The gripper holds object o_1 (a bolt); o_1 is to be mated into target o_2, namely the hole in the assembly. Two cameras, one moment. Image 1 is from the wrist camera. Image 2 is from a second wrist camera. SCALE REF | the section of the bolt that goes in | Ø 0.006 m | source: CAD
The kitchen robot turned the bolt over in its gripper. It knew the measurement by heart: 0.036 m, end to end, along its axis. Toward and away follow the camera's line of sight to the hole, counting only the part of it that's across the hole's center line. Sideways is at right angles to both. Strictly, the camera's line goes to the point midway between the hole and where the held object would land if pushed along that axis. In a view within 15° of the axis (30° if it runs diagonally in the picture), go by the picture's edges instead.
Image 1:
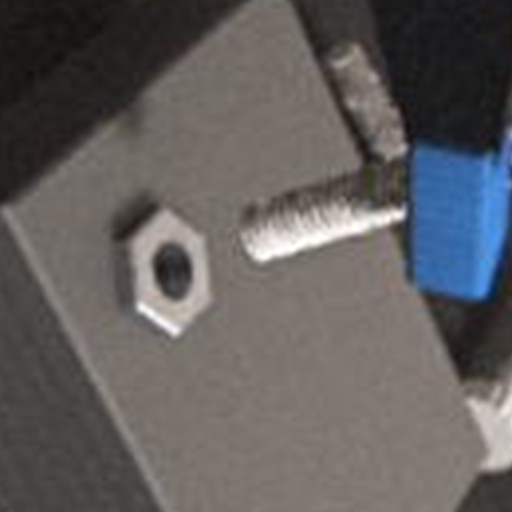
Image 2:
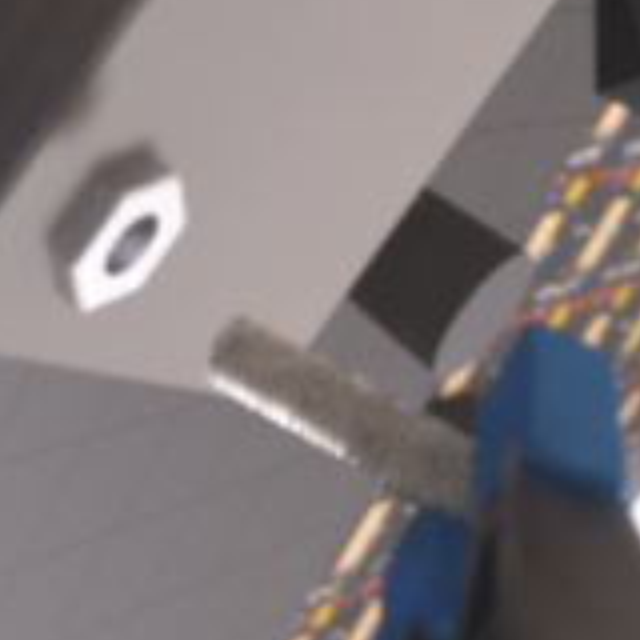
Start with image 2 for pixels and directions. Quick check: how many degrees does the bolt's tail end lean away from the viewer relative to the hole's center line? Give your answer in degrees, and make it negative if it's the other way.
-5

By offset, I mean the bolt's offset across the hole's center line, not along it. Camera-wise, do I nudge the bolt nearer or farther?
farther

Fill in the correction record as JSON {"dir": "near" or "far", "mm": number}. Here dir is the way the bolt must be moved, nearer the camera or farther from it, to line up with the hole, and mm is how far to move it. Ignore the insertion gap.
{"dir": "far", "mm": 3}

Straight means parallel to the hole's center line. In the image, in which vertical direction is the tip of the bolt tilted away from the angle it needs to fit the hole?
Down

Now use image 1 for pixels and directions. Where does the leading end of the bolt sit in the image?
(255, 232)

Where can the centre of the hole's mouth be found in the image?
(173, 270)

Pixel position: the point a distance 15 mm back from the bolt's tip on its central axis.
(385, 191)

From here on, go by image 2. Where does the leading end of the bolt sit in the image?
(227, 348)

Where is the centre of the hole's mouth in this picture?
(131, 244)

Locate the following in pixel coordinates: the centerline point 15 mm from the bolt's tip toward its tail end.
(385, 436)

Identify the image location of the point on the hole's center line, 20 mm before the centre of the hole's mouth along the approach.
(314, 390)

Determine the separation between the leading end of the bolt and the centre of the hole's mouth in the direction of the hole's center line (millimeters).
13

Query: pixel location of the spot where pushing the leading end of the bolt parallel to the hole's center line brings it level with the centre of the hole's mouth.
(106, 250)

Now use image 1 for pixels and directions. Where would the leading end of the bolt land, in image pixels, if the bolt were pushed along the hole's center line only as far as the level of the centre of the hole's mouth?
(154, 249)

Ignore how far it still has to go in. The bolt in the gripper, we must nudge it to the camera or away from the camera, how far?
Away from the camera, 2 mm.

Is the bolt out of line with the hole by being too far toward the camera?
Yes
